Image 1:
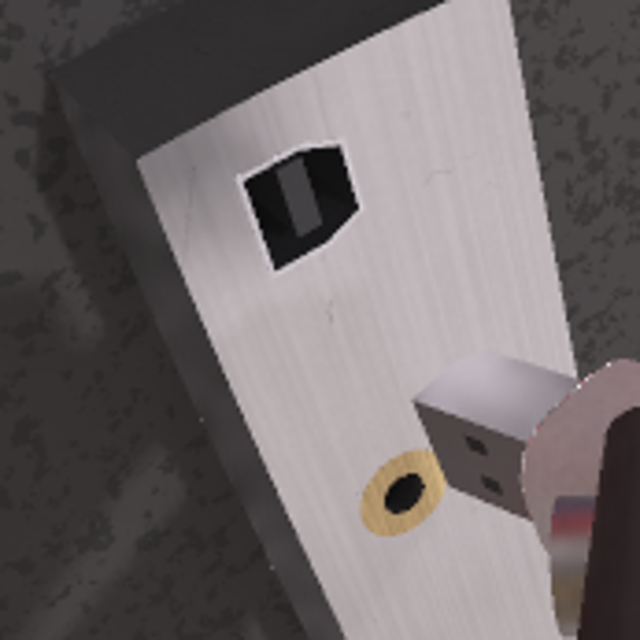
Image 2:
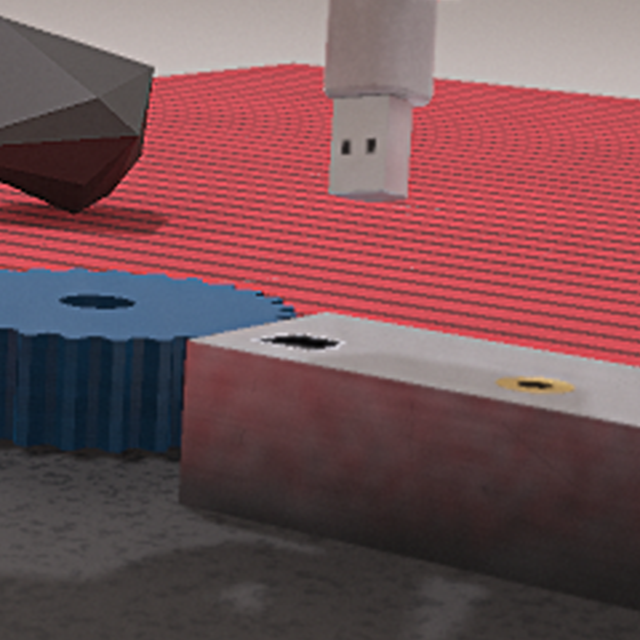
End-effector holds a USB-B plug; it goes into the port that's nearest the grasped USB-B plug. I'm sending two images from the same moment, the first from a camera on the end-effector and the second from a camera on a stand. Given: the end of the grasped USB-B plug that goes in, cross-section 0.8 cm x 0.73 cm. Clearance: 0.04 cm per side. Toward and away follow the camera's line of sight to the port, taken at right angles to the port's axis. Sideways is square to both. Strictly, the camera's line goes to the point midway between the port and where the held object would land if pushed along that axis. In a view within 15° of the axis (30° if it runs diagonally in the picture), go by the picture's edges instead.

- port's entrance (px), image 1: (304, 201)
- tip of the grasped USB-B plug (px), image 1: (463, 411)
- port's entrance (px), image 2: (303, 342)
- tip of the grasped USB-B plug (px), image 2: (372, 197)
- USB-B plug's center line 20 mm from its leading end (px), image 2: (381, 34)
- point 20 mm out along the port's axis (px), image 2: (313, 183)
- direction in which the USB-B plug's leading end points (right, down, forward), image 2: [-0.06, 1.00, -0.02]
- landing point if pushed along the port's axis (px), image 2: (361, 353)
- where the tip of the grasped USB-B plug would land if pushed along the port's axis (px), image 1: (332, 290)

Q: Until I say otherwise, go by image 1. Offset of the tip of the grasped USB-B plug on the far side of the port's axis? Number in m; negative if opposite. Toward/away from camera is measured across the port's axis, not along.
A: 0.008

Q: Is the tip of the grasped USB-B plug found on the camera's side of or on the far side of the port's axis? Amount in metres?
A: far side, 0.008 m

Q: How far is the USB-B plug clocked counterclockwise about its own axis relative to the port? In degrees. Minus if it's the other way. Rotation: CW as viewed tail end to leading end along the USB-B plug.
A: 0.0

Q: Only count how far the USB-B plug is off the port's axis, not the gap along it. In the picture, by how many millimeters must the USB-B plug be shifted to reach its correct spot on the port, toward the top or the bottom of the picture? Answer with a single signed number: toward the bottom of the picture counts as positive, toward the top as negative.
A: -4 mm

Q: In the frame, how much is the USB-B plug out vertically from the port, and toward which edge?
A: 4 mm, toward the bottom edge
